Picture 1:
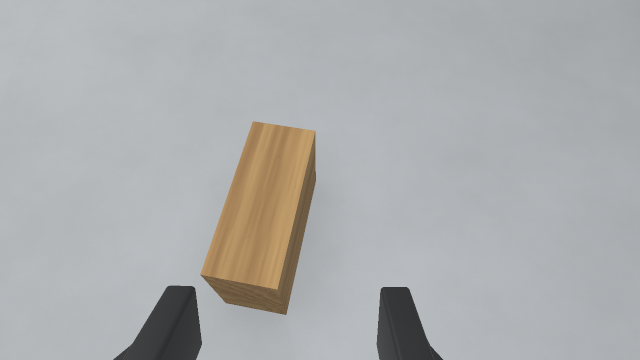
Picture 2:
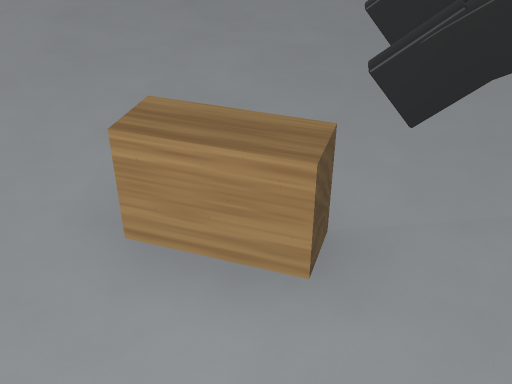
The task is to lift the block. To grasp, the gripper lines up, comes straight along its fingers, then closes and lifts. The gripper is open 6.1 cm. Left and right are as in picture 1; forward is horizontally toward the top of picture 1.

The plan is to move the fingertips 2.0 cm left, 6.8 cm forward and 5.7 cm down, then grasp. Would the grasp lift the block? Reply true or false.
true

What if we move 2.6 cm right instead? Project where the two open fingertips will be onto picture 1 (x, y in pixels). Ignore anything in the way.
(276, 316) and (455, 317)

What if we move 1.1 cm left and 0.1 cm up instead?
(166, 315) and (346, 316)

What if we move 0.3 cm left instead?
(189, 316) and (368, 317)

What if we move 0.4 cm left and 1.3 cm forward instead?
(193, 277) and (364, 278)

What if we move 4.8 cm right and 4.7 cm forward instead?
(336, 195) and (488, 196)
